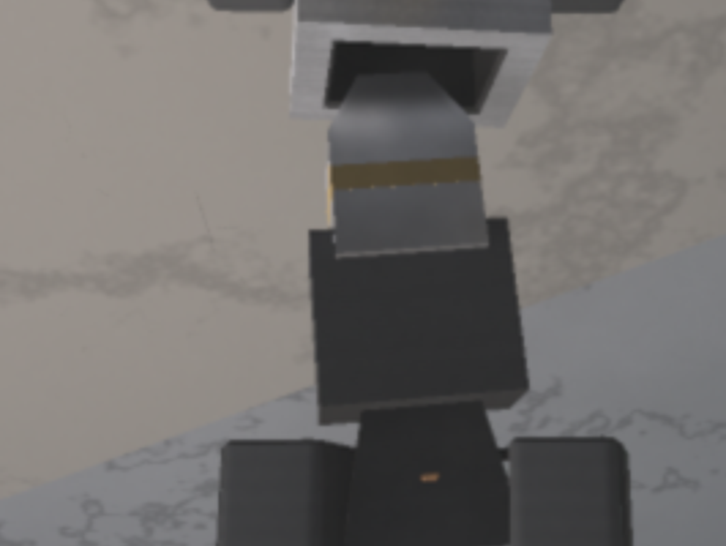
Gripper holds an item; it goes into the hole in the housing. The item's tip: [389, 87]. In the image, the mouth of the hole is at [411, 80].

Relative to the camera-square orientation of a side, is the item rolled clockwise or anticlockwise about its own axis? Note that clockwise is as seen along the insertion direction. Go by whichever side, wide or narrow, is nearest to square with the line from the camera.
clockwise
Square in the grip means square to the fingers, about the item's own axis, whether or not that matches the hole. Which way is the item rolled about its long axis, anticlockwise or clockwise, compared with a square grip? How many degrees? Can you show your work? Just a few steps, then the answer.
Across its leading end, its midline runs from [356, 89] to [423, 85]
Square in the fingers, that would run from [357, 92] to [422, 81]
So it's rolled about 16° clockwise
=> clockwise, 16°
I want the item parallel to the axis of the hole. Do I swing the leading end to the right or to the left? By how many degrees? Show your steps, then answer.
Leading end at [389, 87]
30 mm back along its center line: [416, 360]
If it were straight, that would be at [388, 362]
The difference has a component of 27.5 px to the right
At about 9.98 px/mm, that's 27.5 / 9.98 = 2.8 mm
Its tail end leans asin(2.8 / 30) = 5° that way, so its leading end points to the left
=> right, 5°
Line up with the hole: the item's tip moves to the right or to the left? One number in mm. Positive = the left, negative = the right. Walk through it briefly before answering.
Leading end at [389, 87], hole at [411, 80]
Gap along the axis ≈ 0.5 mm
Pushed straight in, it lands at [389, 83]
Its miss has a component of 21.1 px to the left
Scale that way ≈ 9.14 px/mm
Offset = 21.1 / 9.14 = 2.3 mm
=> -2.3
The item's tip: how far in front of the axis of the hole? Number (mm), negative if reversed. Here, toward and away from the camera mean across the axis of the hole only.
-0.8
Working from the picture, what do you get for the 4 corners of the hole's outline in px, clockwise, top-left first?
[337, 42], [502, 50], [475, 113], [327, 106]
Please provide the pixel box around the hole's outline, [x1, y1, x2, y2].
[327, 42, 502, 113]
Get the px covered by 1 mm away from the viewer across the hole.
3.7
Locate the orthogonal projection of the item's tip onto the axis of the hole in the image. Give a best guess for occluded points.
[411, 84]
